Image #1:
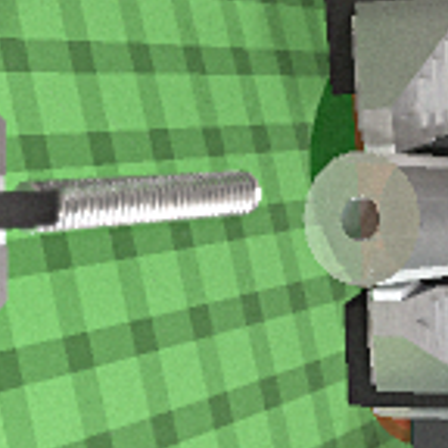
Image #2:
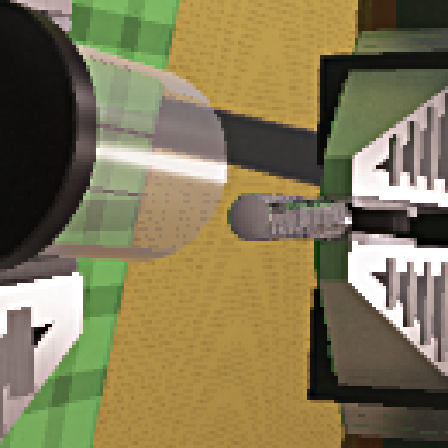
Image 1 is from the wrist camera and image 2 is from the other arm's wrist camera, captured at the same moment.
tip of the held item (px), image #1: (244, 192)
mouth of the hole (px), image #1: (360, 218)
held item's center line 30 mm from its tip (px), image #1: (32, 206)
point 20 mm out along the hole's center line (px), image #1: (271, 221)
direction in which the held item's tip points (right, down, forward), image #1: [0.73, -0.05, 0.68]
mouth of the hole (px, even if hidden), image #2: (139, 164)
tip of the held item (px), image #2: (248, 217)
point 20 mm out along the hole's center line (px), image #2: (239, 182)
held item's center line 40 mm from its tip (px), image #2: (353, 219)
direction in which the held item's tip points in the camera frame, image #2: [-0.37, -0.07, -0.93]
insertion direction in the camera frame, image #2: [-0.45, -0.11, -0.88]
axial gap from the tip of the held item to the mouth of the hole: 24 mm
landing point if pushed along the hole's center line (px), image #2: (130, 201)
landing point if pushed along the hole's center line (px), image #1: (354, 193)
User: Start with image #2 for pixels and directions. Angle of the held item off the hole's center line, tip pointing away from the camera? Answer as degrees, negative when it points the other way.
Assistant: -6
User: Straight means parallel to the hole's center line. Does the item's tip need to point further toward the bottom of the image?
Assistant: No
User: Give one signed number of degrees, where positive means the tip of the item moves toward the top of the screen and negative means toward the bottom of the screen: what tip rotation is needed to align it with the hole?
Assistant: 2
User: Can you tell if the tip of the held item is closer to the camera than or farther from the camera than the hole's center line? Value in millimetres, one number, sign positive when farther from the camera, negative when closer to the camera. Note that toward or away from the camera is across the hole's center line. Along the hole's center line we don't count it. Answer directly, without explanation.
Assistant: 0
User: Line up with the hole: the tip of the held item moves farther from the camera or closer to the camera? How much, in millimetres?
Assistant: 0 mm
